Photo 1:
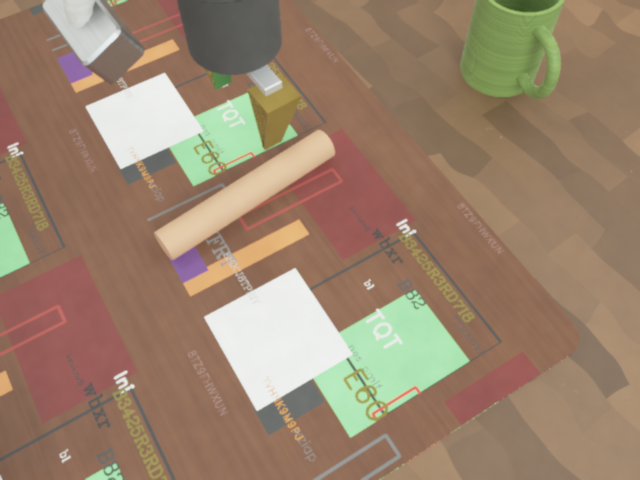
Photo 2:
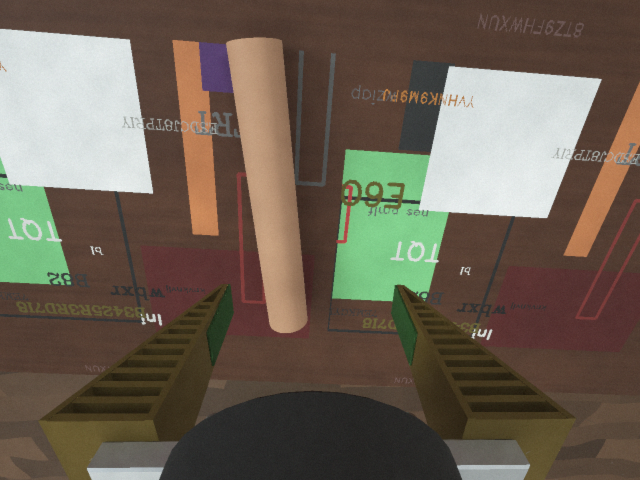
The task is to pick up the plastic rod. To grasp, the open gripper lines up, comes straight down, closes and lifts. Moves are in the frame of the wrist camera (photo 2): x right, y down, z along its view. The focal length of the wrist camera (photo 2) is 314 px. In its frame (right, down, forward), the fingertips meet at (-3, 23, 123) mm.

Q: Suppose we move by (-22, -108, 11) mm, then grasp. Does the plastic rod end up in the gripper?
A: Yes.

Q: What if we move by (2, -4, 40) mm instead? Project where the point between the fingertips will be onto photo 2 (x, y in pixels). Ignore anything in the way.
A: (318, 275)

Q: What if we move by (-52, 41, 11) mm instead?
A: (192, 389)

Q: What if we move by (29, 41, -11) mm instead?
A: (394, 419)

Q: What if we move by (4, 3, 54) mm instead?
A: (321, 286)

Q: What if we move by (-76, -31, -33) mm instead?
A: (45, 213)

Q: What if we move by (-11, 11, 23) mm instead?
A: (290, 313)

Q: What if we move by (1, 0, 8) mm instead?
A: (315, 295)
